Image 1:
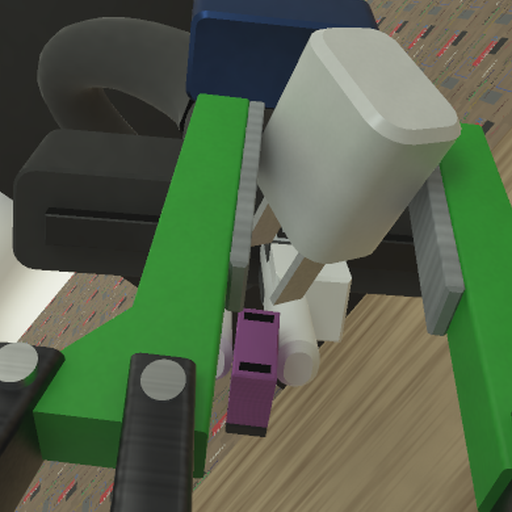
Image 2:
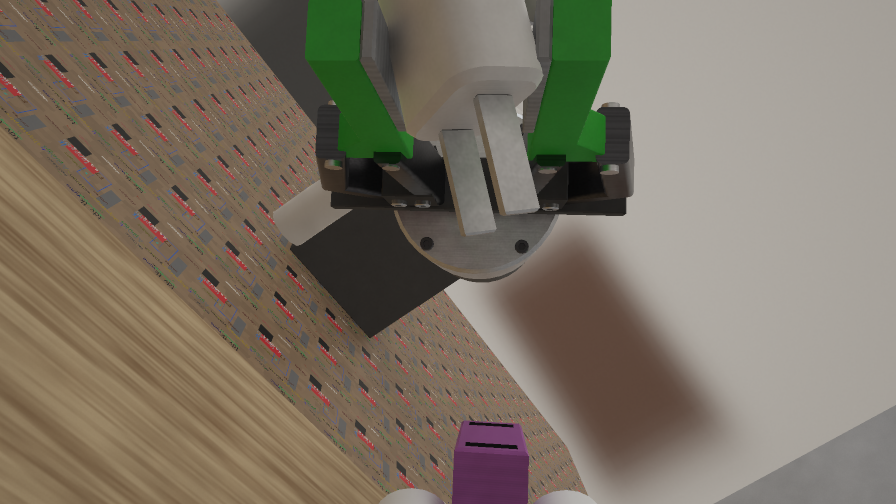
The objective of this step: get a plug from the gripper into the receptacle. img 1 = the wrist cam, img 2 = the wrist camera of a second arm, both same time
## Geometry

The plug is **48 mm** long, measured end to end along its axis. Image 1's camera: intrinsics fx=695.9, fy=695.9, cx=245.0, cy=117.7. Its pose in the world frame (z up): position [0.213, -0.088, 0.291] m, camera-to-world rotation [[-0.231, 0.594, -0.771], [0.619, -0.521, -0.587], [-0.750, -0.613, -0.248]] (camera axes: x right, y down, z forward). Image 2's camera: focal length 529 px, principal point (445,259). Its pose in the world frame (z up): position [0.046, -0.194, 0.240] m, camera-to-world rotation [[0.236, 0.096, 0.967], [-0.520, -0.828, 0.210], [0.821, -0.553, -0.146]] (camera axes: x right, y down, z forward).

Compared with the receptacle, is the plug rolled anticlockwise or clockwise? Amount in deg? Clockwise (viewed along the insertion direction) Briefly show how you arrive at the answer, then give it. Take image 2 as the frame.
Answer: Across its leading end, its midline runs from (481,226) to (514,222)
Matched to the receptacle, that would run from (479,229) to (518,220)
So it's rolled about 31° anticlockwise
=> 31° anticlockwise

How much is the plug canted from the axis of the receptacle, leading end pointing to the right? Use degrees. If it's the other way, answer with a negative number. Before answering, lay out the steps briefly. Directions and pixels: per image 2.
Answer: Leading end at (498,224)
30 mm back along its center line: (457,51)
If it were straight, that would be at (504,44)
The difference has a component of 46.5 px to the left
At about 6.06 px/mm, that's 46.5 / 6.06 = 7.7 mm
Its rear end leans asin(7.7 / 30) = 15° that way, so its leading end points to the right
=> 15

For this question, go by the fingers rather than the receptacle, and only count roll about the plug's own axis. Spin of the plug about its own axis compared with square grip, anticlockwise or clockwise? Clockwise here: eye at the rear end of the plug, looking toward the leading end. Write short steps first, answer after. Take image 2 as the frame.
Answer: Across its leading end, its midline runs from (481,226) to (514,222)
Square in the fingers, that would run from (479,229) to (518,220)
So it's rolled about 31° anticlockwise
=> Anticlockwise

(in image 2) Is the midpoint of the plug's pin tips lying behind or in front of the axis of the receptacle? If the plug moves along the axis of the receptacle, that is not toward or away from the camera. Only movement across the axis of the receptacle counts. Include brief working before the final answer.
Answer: Image 2: leading end at (498,224), receptacle at (491,434)
Image 1: leading end at (269,270), receptacle at (257,341)
Let g be the gap along the axis, d the offset away from image 2's camera, and s the offset to the right in image 2
s ≈ 0.1 mm
In image 2 it looks 31.8 mm out along the axis: 0.97 g + 0.22 d = 31.8
In image 1 it looks 12.8 mm out along the axis: 0.56 g - 0.83 d - 0.05 s = 12.8
Solving: g = 31.5 mm, d = 5.8 mm
=> Behind
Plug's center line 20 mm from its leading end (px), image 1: (311,201)
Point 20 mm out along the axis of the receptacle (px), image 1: (266,284)
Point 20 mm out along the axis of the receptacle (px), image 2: (495,294)
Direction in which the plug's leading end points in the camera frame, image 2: [0.21, 0.97, -0.12]
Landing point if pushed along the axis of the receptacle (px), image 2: (492,425)
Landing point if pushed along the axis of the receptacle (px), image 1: (254,364)

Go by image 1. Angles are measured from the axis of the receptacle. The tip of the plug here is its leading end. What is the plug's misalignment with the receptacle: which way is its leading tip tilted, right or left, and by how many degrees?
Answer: Left, 15 degrees
